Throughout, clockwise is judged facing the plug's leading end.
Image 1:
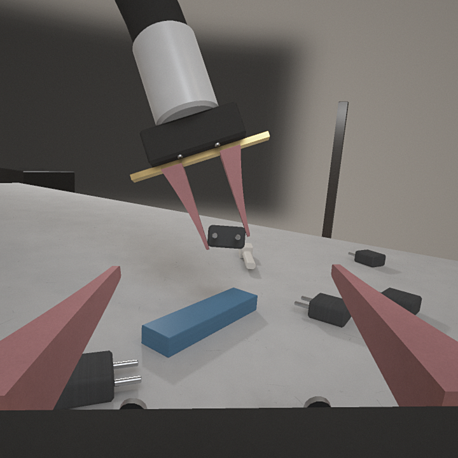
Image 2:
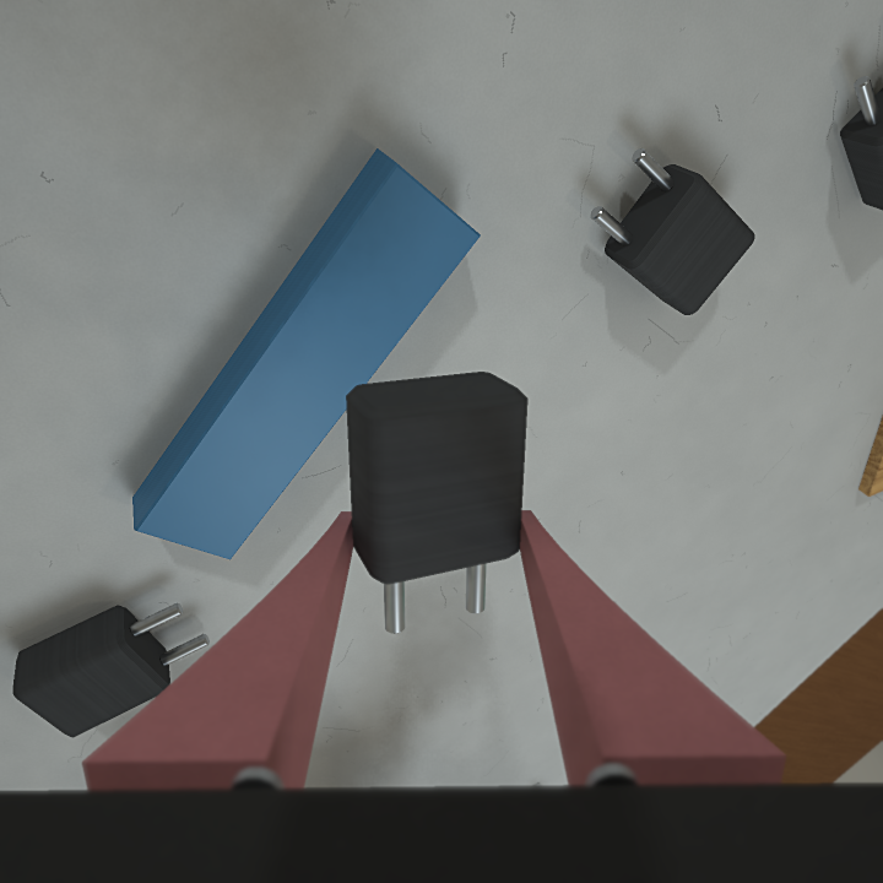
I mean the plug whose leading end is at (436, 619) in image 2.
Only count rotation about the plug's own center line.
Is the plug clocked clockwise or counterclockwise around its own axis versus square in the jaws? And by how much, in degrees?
clockwise, 22°

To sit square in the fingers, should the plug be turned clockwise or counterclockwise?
counterclockwise
